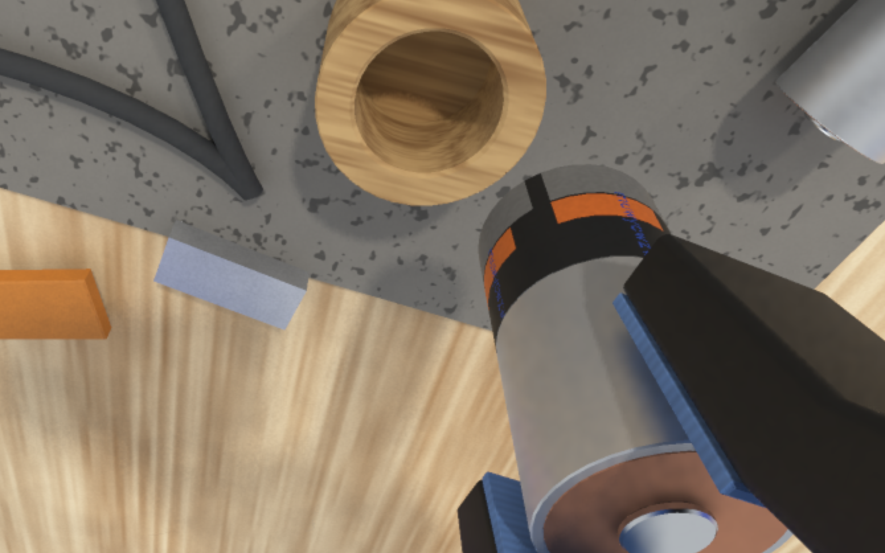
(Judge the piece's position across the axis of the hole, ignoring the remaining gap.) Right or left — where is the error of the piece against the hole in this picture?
Right

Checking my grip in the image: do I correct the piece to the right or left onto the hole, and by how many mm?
Left, 17 mm

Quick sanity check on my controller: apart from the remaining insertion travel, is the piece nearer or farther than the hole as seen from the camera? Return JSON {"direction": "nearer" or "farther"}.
{"direction": "farther"}

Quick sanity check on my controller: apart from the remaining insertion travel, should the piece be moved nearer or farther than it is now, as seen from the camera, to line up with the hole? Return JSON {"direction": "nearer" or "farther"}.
{"direction": "nearer"}
